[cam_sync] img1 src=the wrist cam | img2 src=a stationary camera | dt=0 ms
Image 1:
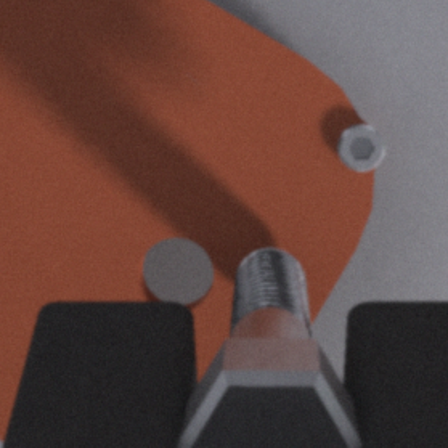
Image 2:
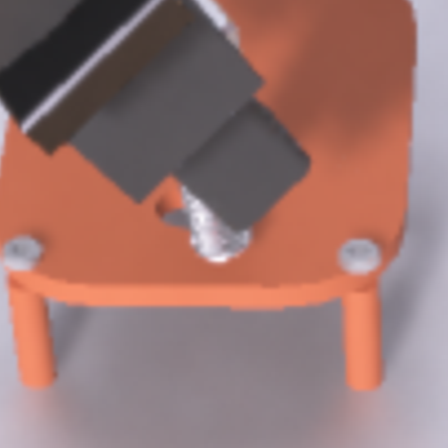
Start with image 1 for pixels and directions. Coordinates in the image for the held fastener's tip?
(270, 280)
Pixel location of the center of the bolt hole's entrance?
(176, 275)
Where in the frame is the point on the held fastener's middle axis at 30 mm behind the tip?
(270, 415)
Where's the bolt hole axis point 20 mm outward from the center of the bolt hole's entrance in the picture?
(153, 329)
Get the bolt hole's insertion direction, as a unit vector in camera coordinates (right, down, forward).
[0.00, 0.02, 1.00]
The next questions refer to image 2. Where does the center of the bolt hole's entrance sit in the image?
(187, 207)
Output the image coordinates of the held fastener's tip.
(222, 241)
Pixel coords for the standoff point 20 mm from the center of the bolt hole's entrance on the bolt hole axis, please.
(177, 85)
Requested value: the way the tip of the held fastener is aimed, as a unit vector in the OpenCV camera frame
[0.13, 0.66, 0.74]
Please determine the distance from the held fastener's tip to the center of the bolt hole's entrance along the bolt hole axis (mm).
1.9 mm
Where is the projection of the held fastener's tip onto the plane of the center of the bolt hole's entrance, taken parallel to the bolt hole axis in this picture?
(223, 252)
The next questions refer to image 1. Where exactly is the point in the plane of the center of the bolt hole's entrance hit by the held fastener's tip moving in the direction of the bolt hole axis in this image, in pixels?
(270, 276)
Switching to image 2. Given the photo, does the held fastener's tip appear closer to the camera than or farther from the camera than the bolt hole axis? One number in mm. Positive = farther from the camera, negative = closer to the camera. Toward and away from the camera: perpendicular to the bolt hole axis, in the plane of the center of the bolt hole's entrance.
-9.9
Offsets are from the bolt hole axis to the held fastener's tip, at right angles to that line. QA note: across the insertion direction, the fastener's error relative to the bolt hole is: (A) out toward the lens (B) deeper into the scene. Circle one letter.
A
